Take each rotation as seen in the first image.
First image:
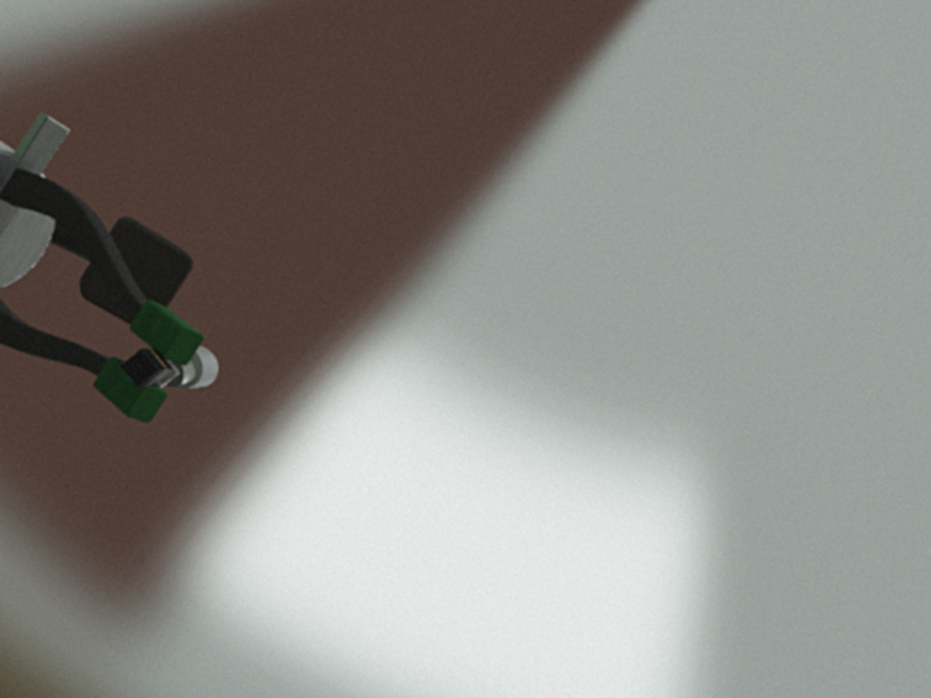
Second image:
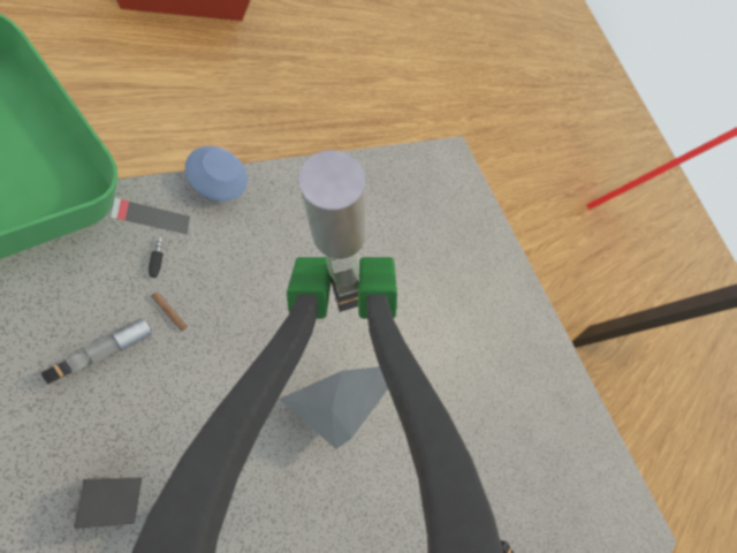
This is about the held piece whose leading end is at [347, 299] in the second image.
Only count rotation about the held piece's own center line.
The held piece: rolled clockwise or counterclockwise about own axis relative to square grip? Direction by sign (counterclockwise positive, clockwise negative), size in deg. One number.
-17.8

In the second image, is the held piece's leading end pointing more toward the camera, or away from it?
Away
